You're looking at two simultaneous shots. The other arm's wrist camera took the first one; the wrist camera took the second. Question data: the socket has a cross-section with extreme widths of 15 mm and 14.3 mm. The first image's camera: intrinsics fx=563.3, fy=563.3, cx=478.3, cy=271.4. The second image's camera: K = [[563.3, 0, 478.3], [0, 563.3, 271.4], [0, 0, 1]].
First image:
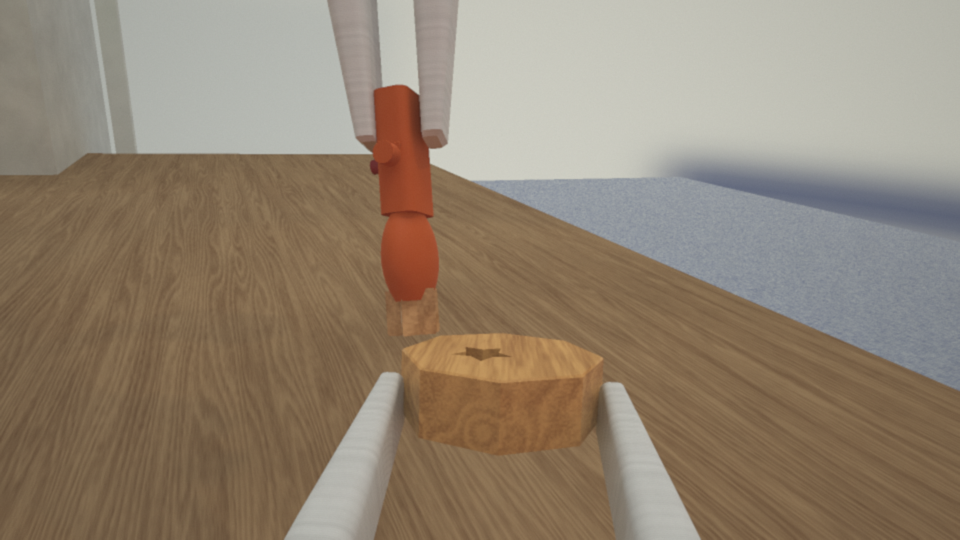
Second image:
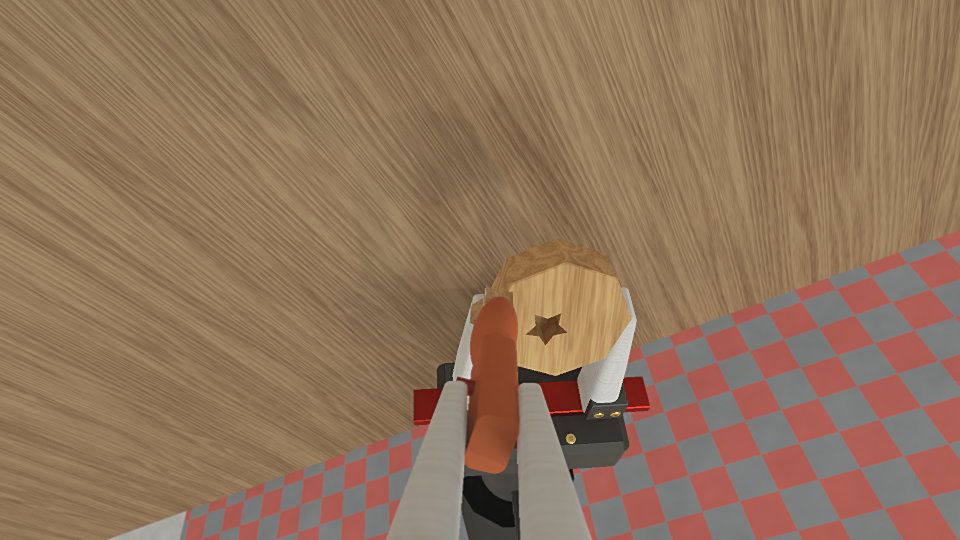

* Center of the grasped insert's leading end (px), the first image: (415, 334)
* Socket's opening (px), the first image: (482, 353)
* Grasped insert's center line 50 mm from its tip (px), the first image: (404, 153)
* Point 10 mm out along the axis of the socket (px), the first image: (483, 313)
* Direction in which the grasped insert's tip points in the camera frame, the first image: [0.07, 1.00, -0.05]
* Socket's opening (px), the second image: (546, 328)
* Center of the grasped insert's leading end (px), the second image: (494, 303)
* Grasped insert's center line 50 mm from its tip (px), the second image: (492, 399)
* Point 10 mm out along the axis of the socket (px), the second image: (552, 347)
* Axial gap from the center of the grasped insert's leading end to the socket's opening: 0.001 m
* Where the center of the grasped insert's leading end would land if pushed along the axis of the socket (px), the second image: (494, 300)
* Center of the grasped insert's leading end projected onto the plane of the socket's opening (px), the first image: (415, 339)
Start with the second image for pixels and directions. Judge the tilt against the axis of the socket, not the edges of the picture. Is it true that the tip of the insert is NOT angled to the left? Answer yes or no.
yes
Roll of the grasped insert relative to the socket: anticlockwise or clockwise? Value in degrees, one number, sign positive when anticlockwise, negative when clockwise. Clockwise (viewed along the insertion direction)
-16
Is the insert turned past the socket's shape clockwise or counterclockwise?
clockwise
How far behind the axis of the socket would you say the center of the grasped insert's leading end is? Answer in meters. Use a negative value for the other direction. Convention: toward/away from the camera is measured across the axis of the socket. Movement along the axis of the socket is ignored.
-0.017
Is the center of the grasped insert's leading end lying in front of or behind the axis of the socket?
In front
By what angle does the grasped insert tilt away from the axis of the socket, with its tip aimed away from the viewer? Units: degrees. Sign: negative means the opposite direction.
+9
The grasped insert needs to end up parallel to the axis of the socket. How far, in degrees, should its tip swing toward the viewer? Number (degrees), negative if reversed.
+9
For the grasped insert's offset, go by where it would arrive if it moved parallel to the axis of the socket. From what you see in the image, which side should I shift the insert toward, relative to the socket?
The right
